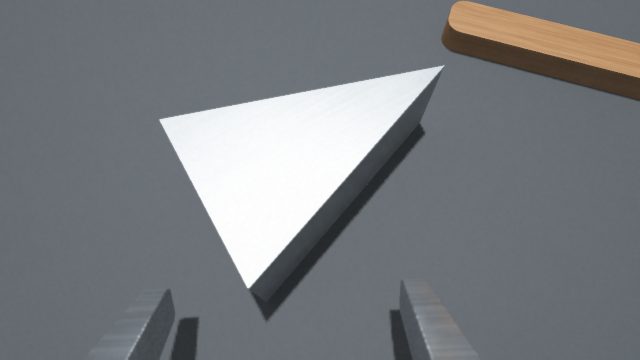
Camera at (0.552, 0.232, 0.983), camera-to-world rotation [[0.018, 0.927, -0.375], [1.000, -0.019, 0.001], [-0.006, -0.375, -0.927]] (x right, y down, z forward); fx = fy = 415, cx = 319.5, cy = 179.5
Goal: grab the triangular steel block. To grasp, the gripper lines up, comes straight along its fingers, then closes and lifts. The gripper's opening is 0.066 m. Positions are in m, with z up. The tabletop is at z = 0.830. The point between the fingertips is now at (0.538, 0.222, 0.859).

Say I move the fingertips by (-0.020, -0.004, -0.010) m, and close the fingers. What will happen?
It slips out of the fingers as they lift.

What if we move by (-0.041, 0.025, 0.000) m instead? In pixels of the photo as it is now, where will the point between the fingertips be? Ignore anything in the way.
(363, 166)

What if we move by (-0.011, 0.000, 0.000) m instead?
(287, 258)
